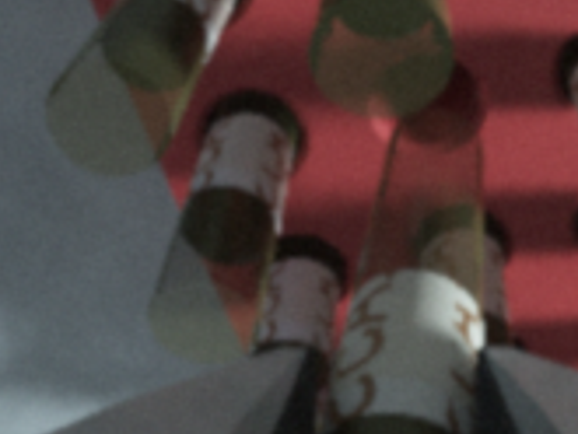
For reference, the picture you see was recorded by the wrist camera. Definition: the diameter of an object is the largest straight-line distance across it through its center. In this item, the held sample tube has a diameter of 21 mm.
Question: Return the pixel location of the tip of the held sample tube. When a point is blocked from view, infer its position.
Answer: (435, 151)
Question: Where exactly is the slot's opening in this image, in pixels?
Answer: (428, 104)
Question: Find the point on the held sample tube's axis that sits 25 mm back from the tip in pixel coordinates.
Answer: (428, 209)
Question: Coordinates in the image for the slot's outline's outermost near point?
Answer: (425, 57)
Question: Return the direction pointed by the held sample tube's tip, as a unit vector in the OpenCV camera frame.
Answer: [0.09, -0.63, 0.77]
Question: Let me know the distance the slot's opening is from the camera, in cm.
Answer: 20.5 cm
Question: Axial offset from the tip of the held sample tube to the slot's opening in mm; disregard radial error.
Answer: 22 mm
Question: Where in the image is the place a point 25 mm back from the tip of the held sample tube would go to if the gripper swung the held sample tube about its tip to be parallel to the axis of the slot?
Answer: (440, 217)
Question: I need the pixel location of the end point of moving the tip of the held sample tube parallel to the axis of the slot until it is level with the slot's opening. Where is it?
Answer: (432, 103)
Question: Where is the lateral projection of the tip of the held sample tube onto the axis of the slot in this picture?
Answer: (431, 151)
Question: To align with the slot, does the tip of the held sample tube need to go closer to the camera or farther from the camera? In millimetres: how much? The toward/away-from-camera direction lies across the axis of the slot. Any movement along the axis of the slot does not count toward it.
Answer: 0 mm
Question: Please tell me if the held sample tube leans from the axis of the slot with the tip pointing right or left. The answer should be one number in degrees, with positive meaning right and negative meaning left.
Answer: 5
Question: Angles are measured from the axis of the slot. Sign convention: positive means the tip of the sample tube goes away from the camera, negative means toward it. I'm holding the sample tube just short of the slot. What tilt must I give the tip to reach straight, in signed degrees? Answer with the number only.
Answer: -4
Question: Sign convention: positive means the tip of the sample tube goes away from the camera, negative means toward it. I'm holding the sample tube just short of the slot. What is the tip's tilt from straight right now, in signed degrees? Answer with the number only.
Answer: 4
